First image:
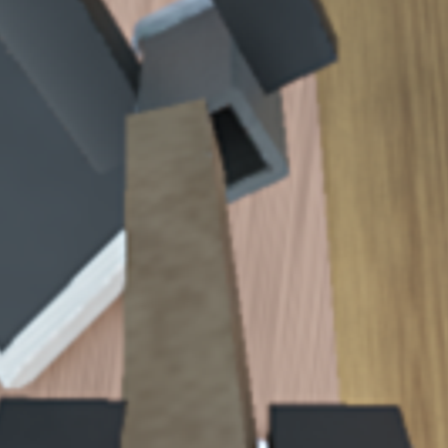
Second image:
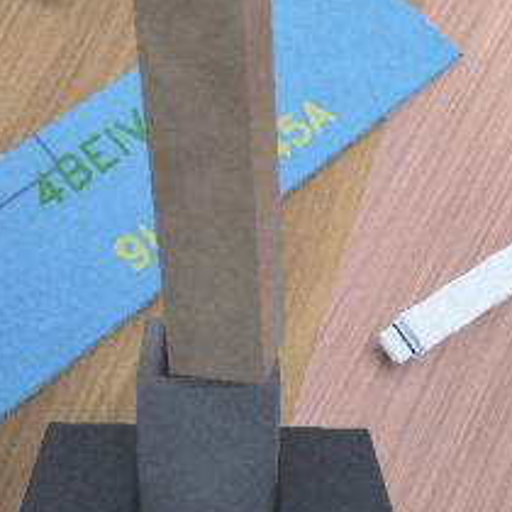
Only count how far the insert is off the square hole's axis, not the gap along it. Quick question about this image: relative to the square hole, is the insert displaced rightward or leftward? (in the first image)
It's displaced leftward.

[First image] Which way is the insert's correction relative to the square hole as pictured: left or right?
Right

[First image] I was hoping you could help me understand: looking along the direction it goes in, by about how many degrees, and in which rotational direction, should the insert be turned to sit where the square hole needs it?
16° counterclockwise

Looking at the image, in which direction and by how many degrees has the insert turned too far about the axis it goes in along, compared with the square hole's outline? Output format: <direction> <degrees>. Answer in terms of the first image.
clockwise 16

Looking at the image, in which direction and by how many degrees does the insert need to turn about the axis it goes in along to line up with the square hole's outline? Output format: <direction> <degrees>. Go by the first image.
counterclockwise 16

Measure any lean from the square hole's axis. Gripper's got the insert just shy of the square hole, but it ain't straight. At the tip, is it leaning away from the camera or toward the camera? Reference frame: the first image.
Away

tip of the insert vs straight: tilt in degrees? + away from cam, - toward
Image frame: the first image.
+5°

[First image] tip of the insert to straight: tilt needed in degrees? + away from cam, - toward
-5°

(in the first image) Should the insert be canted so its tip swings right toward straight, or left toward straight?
Right

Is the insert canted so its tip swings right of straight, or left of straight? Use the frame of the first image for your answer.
Left

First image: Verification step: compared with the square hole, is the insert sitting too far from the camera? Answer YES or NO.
NO

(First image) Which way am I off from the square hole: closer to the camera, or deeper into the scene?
Closer to the camera.

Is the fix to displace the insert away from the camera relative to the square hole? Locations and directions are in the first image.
Yes
